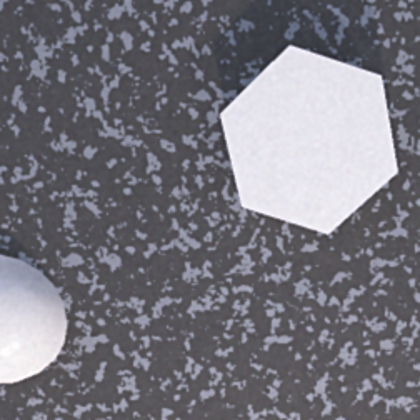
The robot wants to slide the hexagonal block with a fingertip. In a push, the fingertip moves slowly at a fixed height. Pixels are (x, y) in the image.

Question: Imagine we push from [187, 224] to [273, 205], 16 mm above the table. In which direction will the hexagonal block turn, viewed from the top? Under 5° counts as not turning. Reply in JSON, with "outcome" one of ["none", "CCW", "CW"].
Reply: {"outcome": "CCW"}
